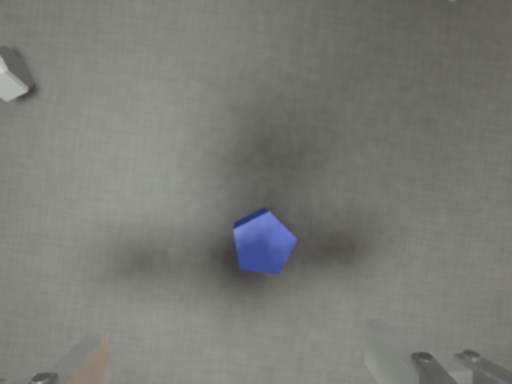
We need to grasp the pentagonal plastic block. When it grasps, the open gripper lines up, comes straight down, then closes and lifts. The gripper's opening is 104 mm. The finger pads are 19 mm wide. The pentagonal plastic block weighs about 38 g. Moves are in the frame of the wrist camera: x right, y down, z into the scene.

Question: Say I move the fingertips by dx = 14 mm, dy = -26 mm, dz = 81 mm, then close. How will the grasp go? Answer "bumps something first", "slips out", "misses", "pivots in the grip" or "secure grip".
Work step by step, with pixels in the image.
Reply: Open fingertips: [188, 250] and [344, 245]
Their height above the table: 37 mm
Way in: clear.
Between the pads: nothing. They close 2 mm short of it.
Answer: misses
